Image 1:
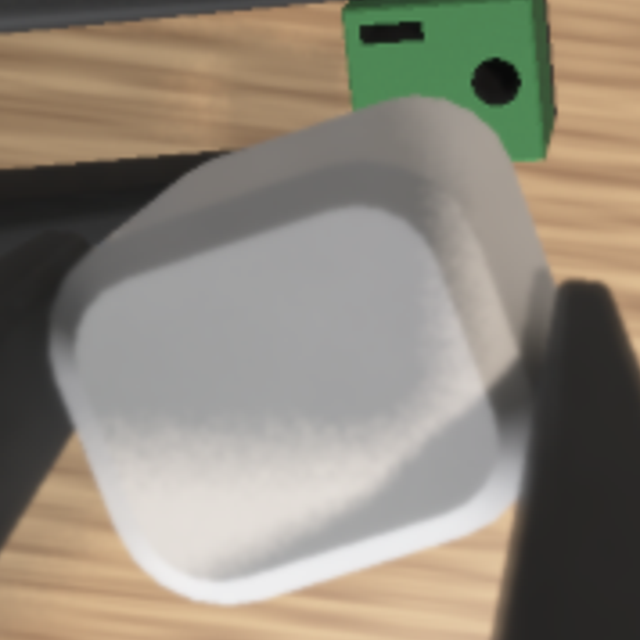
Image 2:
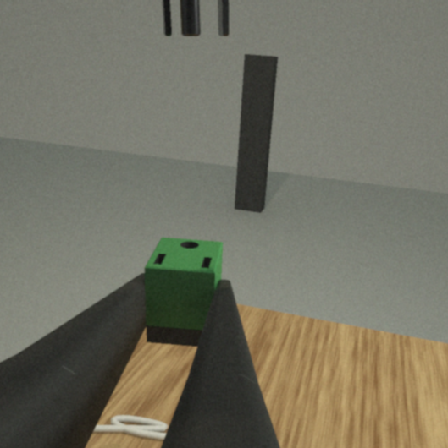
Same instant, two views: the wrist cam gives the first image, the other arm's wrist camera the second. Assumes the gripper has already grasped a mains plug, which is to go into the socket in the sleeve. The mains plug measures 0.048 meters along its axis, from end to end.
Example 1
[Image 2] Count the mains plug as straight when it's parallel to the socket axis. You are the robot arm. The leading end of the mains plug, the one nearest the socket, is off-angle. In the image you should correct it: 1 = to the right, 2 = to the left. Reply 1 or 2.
2

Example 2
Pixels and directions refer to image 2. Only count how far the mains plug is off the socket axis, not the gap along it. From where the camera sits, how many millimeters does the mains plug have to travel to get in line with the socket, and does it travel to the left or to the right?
1 mm, to the left

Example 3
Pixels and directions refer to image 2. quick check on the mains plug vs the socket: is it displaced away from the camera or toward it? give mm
away from the camera, 2 mm

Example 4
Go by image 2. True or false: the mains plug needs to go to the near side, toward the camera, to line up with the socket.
True

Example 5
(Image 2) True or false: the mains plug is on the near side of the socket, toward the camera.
False
